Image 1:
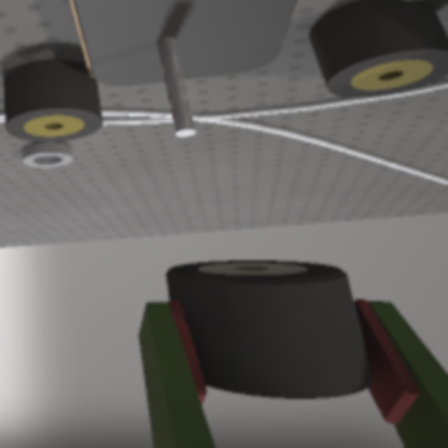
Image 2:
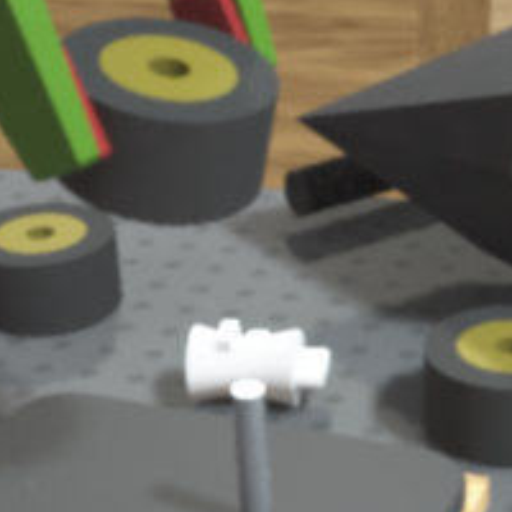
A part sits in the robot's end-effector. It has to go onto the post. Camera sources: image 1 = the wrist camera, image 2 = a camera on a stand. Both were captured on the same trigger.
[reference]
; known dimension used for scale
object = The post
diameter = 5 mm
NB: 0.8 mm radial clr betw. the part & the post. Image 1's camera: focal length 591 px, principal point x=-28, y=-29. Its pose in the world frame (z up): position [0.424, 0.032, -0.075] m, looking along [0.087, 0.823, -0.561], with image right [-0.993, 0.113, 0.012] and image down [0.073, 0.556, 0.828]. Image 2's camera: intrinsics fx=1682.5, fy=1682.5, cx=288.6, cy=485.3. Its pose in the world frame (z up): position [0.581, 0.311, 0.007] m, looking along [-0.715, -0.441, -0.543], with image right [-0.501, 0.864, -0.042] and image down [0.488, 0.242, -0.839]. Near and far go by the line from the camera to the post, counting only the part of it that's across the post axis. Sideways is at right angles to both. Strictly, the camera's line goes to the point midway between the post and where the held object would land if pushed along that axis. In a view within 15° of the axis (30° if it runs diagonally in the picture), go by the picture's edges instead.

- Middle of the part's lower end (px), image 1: x=250, y=268
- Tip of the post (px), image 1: x=185, y=133
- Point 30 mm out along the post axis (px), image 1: x=214, y=264
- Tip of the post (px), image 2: x=247, y=389
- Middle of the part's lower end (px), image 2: x=155, y=171
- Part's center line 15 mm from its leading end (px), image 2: x=167, y=82
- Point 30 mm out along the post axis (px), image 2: x=236, y=214
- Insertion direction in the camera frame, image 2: [0.04, 0.84, 0.54]
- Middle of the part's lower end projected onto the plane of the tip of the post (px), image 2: x=172, y=360
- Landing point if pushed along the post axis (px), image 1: x=211, y=109

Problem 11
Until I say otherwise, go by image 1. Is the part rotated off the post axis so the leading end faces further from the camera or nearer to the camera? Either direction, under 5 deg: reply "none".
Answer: Nearer

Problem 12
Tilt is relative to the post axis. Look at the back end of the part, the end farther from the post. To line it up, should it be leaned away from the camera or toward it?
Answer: Toward it

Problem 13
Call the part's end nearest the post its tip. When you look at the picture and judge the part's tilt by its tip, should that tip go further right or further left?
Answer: The tip should go further left.

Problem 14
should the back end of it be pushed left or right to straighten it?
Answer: right

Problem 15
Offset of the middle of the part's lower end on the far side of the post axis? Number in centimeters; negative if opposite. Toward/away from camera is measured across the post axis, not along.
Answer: -1.5

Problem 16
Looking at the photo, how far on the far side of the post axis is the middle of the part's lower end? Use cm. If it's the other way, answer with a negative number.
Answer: -1.5

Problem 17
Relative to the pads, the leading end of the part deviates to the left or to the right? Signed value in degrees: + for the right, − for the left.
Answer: -2

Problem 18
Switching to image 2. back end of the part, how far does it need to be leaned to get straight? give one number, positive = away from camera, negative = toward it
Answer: +7°

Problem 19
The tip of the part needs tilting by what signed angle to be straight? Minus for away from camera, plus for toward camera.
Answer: +7°

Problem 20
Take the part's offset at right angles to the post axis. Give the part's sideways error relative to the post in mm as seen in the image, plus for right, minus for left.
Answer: -12 mm

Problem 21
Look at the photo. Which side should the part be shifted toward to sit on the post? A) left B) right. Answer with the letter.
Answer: B
